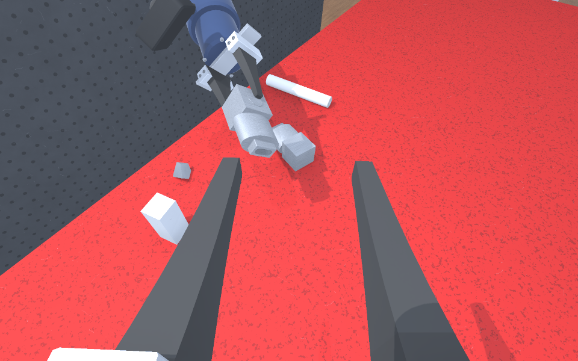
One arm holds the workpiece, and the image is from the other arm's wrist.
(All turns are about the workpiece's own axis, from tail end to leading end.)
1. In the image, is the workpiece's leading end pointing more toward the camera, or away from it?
toward
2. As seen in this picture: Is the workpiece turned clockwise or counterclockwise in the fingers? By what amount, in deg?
11.1° counterclockwise
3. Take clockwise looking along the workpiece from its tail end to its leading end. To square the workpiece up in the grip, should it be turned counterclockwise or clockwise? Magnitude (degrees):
11.1° counterclockwise
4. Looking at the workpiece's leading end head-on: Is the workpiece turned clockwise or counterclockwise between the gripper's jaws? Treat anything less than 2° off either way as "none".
counterclockwise
